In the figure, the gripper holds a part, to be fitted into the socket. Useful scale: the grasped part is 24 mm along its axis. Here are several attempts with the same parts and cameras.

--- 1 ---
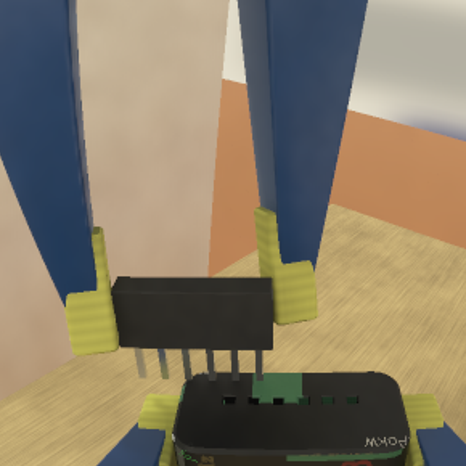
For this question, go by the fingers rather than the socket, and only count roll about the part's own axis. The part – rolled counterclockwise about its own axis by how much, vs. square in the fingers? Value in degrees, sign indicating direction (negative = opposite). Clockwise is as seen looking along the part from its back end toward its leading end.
-16
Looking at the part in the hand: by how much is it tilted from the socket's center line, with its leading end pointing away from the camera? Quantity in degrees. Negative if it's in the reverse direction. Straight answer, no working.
0
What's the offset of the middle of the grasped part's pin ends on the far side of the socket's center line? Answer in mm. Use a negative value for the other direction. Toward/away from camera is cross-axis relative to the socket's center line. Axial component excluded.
8
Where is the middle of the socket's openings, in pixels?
[290, 400]
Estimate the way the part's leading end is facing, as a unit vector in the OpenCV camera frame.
[0.00, 0.93, 0.37]

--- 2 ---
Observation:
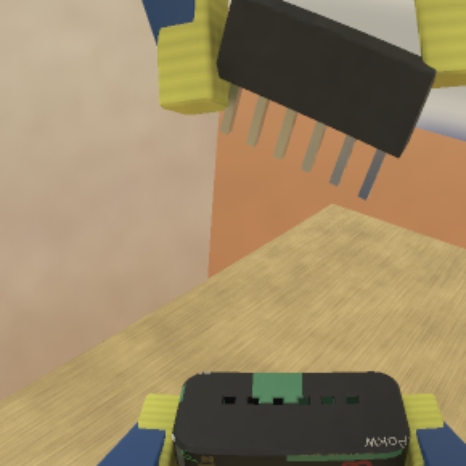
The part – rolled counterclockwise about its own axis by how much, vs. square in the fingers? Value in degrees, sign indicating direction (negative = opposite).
-15
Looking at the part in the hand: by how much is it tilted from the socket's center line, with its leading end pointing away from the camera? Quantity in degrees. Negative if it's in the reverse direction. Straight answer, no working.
12
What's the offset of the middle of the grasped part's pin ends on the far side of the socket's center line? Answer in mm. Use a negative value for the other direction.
0
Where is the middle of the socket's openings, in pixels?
[290, 400]
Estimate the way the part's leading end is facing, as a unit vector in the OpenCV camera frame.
[-0.26, 0.80, 0.54]

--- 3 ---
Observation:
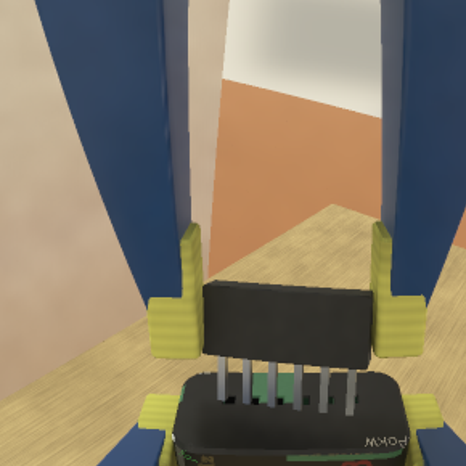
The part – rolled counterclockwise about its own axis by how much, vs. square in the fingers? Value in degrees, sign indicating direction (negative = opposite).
-14
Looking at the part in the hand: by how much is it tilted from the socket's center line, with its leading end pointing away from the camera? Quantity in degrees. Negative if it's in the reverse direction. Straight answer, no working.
-21
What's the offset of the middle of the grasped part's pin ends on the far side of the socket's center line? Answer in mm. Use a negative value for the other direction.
-6
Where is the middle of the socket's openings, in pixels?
[290, 400]
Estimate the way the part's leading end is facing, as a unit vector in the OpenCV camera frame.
[-0.02, 1.00, 0.01]

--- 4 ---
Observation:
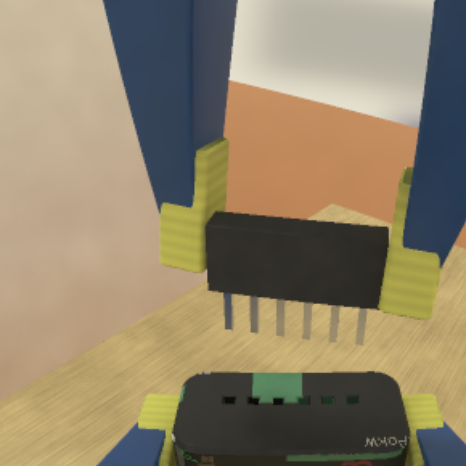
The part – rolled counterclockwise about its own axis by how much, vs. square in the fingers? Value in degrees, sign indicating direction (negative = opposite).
7
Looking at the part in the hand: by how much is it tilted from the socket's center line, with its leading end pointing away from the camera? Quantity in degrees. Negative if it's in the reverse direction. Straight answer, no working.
2
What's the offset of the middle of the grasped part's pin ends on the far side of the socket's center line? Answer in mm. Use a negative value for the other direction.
2
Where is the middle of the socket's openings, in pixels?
[290, 400]
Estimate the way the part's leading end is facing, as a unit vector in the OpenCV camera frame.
[-0.02, 0.92, 0.40]

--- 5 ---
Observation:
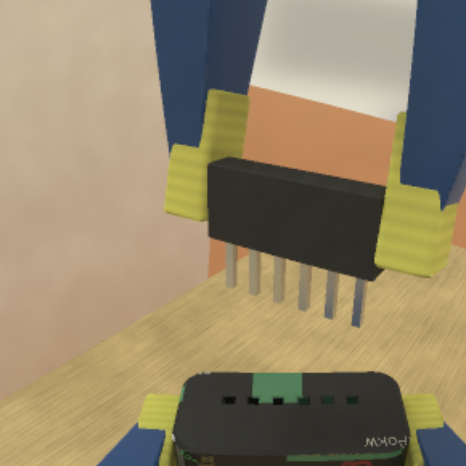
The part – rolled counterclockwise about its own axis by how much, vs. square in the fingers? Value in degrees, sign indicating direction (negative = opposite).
0
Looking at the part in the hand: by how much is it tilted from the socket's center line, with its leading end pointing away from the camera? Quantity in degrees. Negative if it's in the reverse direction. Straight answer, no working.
-4
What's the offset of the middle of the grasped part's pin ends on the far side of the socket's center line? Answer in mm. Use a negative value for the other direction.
-3
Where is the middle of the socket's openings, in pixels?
[290, 400]
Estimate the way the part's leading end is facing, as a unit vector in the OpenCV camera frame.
[-0.04, 0.95, 0.31]

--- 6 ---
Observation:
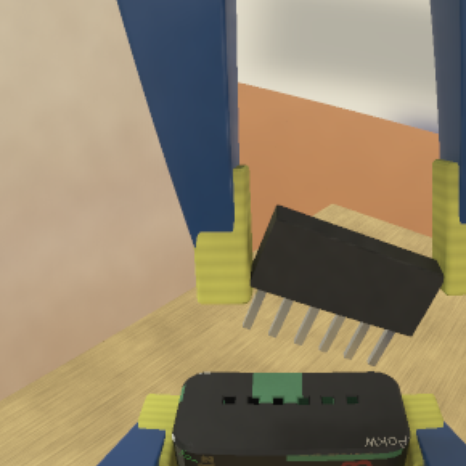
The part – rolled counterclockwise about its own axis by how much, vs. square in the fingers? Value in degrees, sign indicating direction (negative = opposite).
0
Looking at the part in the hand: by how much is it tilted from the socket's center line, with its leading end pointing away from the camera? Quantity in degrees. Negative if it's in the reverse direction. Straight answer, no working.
-1
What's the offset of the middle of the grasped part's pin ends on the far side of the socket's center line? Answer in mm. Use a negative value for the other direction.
-1
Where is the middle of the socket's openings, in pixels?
[290, 400]
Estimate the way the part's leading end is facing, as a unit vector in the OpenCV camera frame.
[-0.36, 0.87, 0.35]

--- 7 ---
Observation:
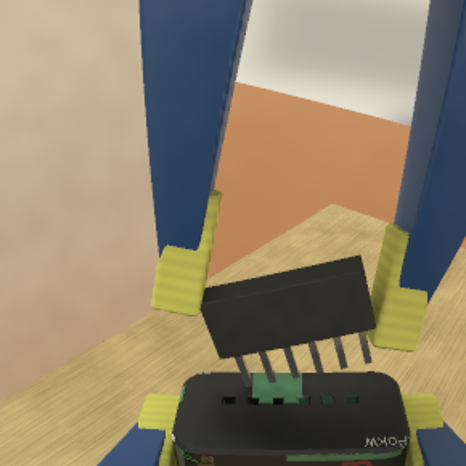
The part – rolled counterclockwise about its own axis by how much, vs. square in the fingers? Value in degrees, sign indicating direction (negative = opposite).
0
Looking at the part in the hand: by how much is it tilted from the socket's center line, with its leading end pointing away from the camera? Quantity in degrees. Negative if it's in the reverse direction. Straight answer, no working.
1
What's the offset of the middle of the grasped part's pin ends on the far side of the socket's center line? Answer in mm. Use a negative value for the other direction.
5
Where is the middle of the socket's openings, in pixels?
[290, 400]
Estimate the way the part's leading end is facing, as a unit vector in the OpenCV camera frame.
[0.24, 0.90, 0.37]

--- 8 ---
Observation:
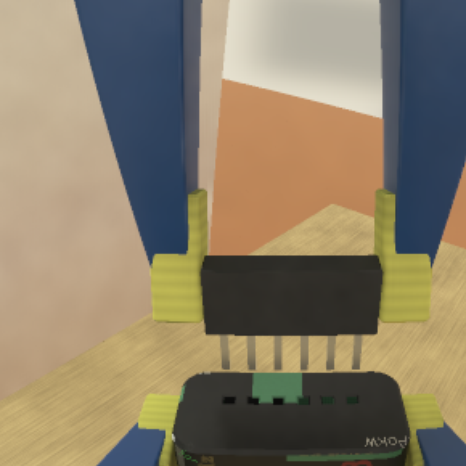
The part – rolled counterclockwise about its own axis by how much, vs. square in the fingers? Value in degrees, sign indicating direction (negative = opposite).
0
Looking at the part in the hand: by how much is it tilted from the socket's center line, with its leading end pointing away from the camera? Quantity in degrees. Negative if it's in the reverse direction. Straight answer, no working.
0
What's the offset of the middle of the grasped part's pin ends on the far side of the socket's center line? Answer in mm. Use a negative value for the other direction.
0
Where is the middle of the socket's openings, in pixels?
[290, 400]
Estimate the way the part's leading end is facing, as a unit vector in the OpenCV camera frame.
[0.00, 0.93, 0.37]
